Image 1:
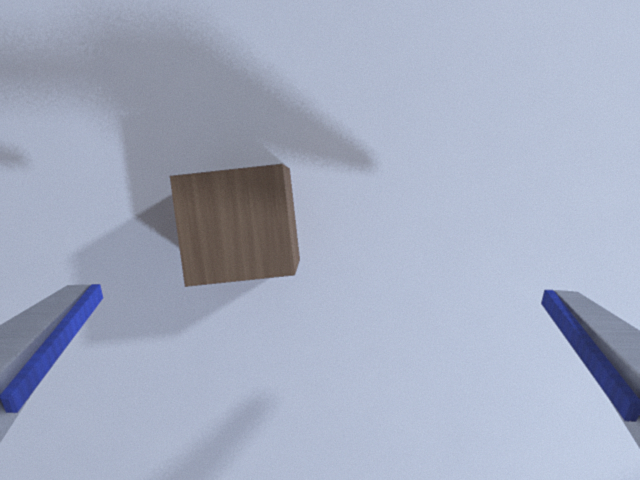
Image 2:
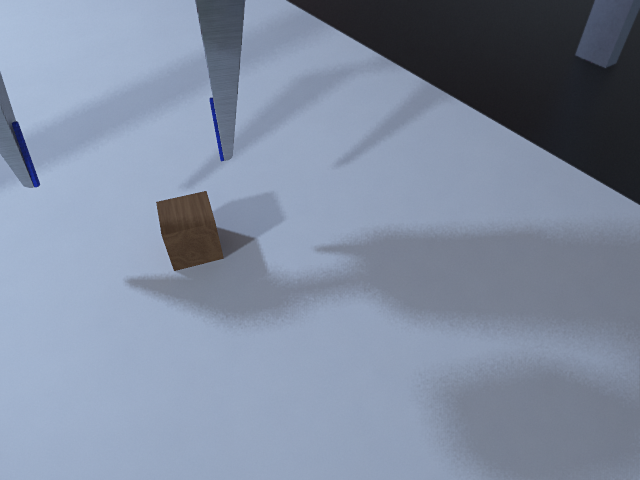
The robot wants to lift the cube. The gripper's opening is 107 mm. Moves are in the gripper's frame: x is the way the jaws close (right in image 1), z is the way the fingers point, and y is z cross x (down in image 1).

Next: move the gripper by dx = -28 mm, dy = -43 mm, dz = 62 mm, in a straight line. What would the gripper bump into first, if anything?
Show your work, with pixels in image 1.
Path of the gripper's tip: (321, 293) to (238, 74)
Height above the table: 58 mm to 14 mm
Nothing is in the way.
Answer: Nothing
